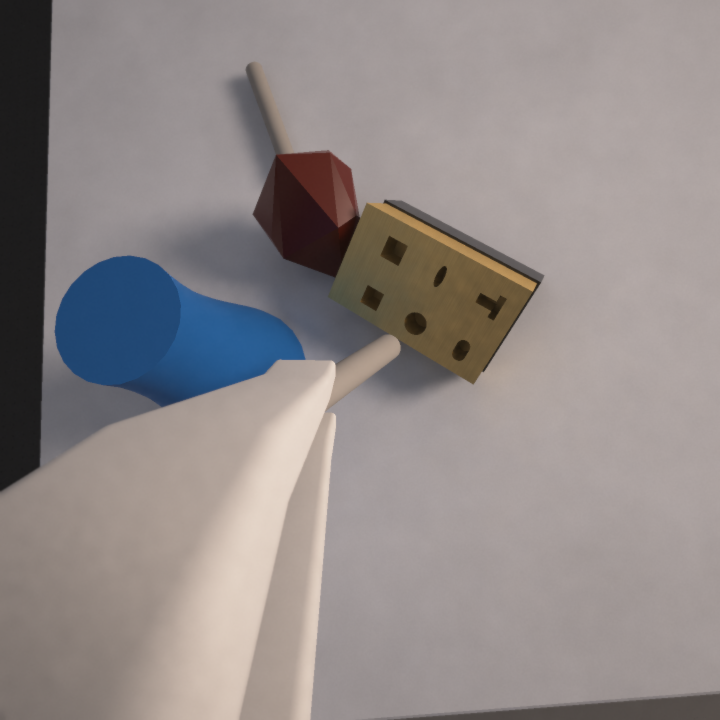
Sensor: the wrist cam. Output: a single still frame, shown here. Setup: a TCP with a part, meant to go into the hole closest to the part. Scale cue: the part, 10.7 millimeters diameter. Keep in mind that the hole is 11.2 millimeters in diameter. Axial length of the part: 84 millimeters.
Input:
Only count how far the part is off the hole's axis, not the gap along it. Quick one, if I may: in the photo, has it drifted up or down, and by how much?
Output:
Down, 1.9 mm

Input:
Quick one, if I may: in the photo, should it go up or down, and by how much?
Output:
Up, 1.9 mm
